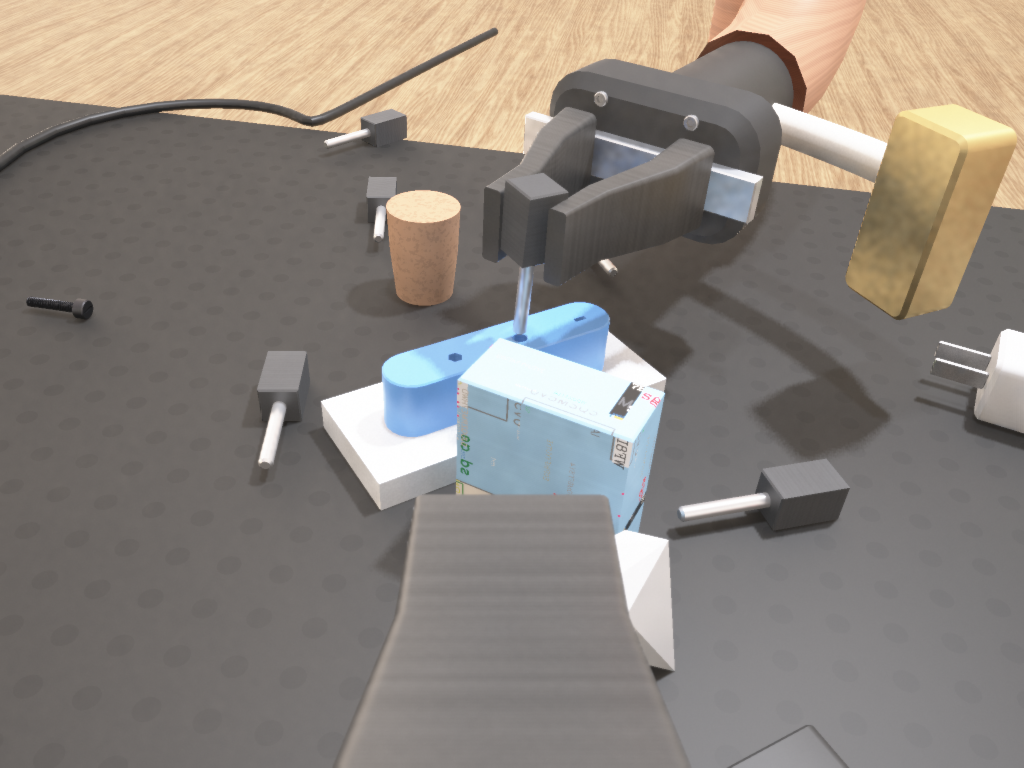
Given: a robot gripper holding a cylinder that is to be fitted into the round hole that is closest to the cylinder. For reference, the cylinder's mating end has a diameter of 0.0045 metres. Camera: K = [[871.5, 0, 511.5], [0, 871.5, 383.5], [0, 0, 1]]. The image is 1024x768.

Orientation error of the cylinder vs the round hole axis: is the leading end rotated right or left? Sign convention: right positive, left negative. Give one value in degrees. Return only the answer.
-3
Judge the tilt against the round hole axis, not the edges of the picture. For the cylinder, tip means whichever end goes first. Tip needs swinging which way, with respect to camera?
Toward the camera.
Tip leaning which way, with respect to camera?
Away from the camera.
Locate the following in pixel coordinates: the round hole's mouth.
(519, 337)
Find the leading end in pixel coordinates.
(519, 332)
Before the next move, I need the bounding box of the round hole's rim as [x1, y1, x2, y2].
[512, 333, 527, 341]
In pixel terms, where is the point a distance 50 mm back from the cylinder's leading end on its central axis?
(536, 189)
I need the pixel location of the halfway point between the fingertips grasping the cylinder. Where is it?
(522, 237)
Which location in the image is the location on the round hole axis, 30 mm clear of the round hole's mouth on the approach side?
(525, 255)
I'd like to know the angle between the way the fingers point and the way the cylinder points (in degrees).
90°
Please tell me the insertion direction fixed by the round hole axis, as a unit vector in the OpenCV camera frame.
[-0.05, 0.80, 0.60]
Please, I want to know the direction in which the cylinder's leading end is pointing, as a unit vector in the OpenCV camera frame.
[-0.09, 0.78, 0.62]
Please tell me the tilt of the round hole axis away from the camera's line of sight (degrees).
56°
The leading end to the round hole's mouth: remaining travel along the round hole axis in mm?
2.3 mm
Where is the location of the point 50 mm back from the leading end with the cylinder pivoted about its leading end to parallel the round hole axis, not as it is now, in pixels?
(528, 186)
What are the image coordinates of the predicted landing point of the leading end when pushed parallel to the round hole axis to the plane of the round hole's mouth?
(518, 338)
